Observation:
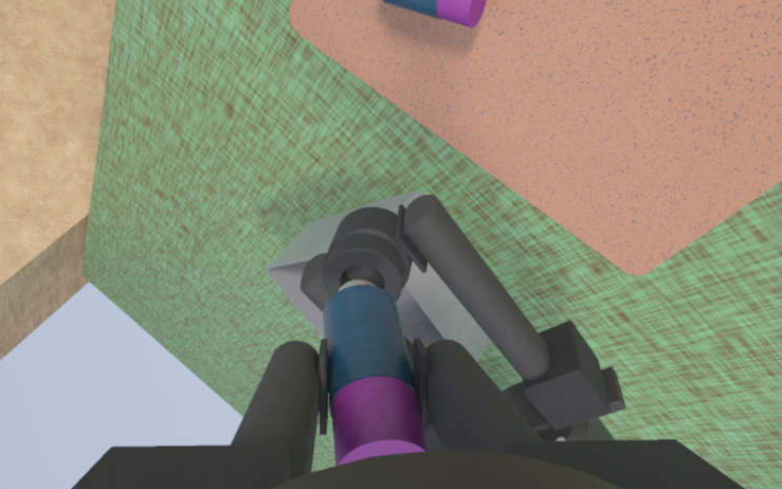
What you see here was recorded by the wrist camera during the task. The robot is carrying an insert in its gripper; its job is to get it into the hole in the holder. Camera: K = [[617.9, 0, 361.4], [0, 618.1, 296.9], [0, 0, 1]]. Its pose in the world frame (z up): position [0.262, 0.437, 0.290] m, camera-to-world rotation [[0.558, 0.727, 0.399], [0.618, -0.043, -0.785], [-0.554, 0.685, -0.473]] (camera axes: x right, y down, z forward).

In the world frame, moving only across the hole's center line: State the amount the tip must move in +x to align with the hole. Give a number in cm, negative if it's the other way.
0.31
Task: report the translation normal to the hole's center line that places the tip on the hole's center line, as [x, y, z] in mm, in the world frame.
[3.1, -2.9, 1.7]
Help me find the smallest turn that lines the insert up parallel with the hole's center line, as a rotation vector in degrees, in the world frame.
[11, -10, 6]
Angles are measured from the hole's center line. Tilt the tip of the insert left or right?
Right
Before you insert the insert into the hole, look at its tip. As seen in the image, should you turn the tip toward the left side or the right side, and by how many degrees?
The right side, 16 degrees
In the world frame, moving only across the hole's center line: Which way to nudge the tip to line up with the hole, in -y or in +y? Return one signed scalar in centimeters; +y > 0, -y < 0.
-0.29
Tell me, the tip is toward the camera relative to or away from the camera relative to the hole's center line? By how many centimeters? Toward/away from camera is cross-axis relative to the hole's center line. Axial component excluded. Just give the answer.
Toward, 0.46 cm
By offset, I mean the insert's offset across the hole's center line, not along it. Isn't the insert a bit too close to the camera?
Yes
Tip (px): (357, 296)
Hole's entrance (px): (362, 283)
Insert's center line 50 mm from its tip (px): (376, 421)
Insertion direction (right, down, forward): [0.17, -0.57, 0.80]
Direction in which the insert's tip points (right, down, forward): [-0.10, -0.62, 0.78]
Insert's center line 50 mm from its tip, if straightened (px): (321, 412)
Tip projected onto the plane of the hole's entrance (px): (365, 272)
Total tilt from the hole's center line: 16°
